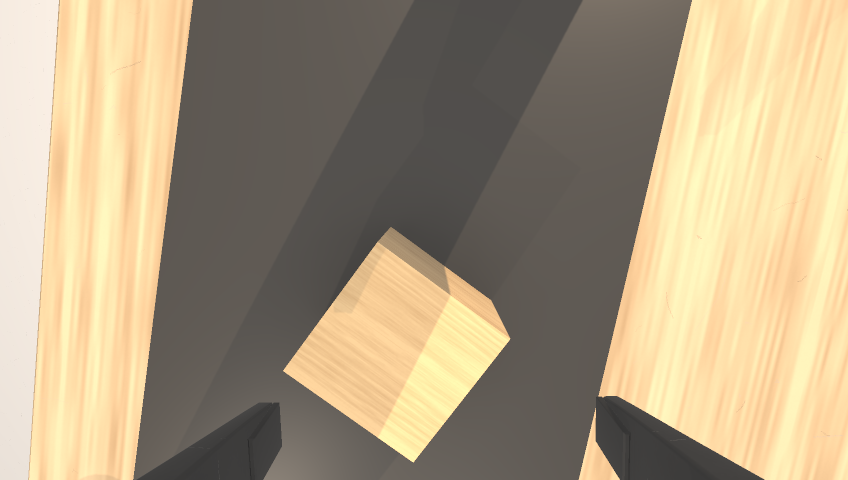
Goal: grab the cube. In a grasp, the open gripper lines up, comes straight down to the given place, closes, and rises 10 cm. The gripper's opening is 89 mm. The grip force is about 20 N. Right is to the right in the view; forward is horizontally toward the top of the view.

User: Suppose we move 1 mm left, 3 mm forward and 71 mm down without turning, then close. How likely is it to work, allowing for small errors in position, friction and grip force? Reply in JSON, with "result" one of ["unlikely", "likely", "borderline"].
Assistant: {"result": "unlikely"}
